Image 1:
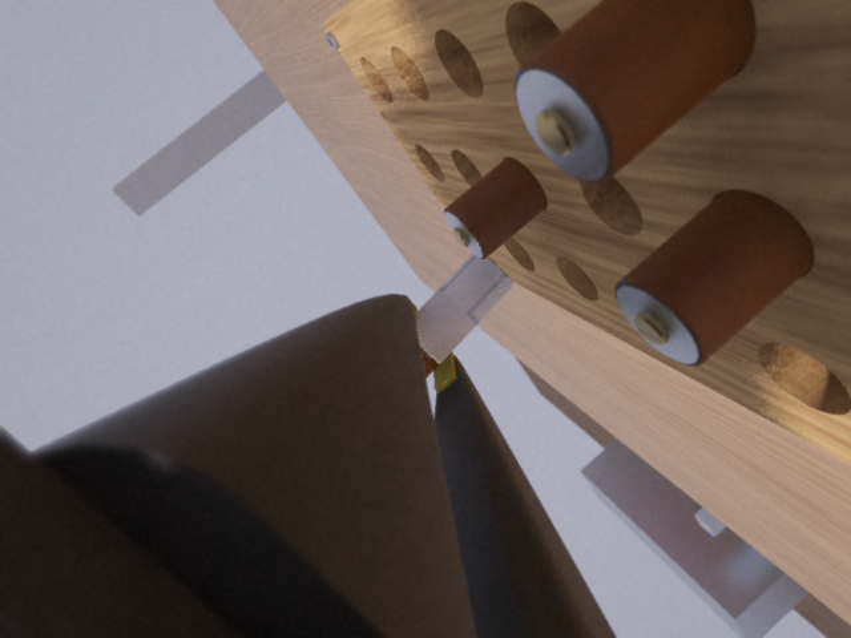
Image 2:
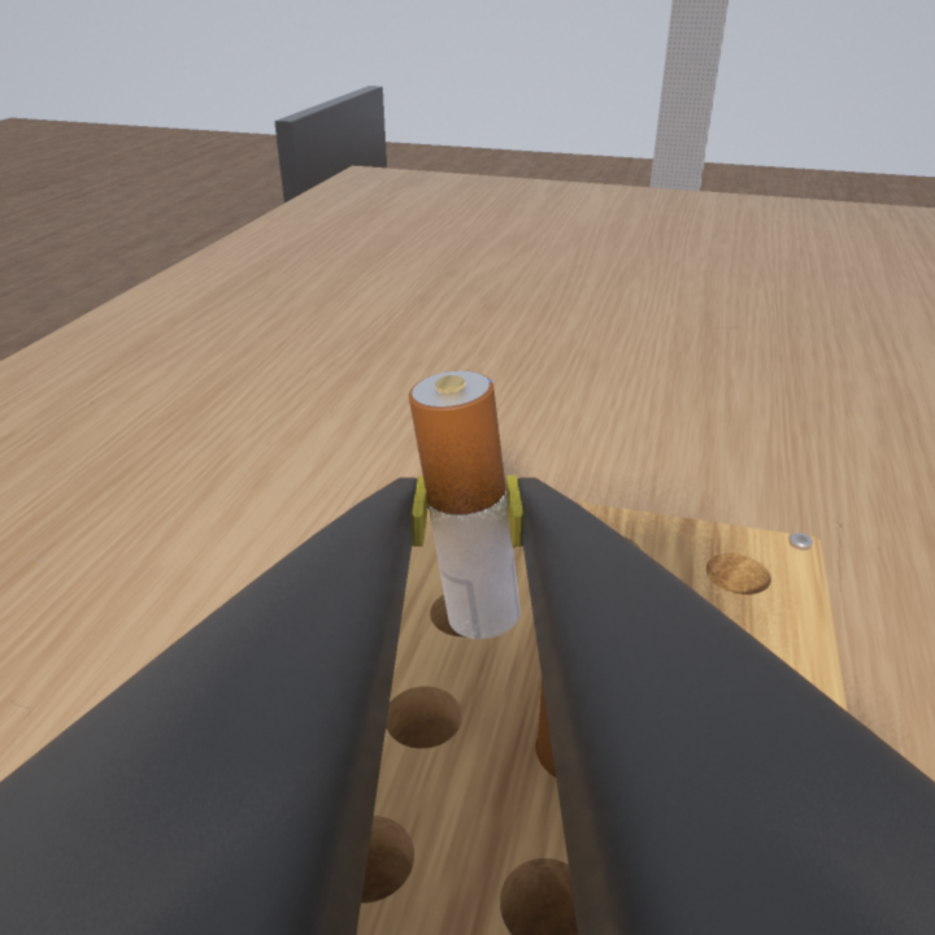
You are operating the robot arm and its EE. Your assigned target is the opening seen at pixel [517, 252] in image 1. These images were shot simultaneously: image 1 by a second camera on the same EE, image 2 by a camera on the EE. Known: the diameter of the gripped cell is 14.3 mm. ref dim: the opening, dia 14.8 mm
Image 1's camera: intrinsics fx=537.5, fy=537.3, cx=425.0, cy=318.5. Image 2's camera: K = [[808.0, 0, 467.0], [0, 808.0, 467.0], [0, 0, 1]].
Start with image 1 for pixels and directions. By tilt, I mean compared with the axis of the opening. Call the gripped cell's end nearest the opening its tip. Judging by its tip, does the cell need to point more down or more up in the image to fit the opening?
down
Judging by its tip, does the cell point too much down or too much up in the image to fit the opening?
up
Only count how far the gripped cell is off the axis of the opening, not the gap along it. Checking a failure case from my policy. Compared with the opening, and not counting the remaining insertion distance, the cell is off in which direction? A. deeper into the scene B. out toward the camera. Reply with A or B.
B
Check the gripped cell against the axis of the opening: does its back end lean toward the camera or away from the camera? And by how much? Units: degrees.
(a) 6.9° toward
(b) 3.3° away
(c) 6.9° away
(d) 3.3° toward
b
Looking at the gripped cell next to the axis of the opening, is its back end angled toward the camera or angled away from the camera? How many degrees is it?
3.3° away
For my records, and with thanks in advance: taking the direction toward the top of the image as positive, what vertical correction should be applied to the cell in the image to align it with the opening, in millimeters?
-1 mm
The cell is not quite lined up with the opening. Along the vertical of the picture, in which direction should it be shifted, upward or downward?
Downward
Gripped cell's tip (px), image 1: (494, 268)
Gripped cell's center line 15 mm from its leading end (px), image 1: (456, 308)
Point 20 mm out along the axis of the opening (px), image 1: (466, 295)
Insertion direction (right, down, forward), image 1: [0.76, -0.64, 0.07]
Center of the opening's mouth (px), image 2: (463, 612)
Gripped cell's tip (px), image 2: (484, 614)
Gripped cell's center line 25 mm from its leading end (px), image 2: (469, 511)
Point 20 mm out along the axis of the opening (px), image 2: (463, 540)
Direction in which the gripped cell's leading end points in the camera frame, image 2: [0.12, 0.85, 0.52]
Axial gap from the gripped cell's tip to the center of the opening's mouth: 11 mm
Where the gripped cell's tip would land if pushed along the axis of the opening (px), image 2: (483, 655)
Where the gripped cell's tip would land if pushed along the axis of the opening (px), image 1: (526, 241)
